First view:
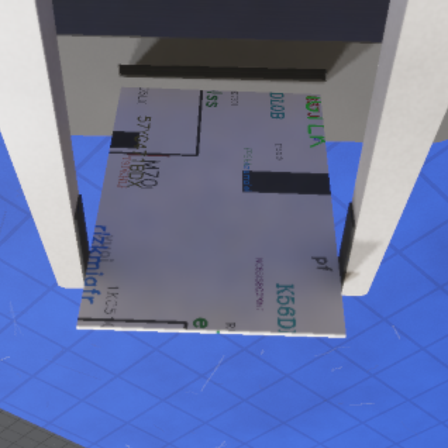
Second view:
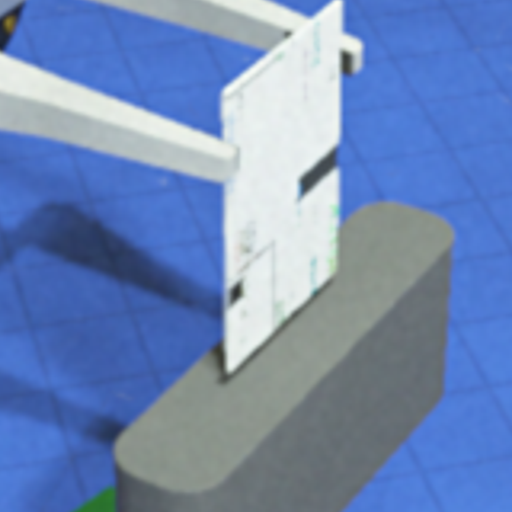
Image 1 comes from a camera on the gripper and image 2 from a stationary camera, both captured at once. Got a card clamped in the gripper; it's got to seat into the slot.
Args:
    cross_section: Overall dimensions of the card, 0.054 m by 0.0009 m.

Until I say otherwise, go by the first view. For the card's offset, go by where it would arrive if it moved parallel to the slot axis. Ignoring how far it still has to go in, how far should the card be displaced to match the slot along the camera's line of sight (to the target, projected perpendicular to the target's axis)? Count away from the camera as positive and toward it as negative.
-2.9 mm
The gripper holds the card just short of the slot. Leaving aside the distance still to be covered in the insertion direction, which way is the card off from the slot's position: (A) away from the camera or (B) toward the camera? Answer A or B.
A
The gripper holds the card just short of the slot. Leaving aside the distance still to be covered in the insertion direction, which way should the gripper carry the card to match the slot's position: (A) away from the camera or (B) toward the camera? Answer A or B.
B
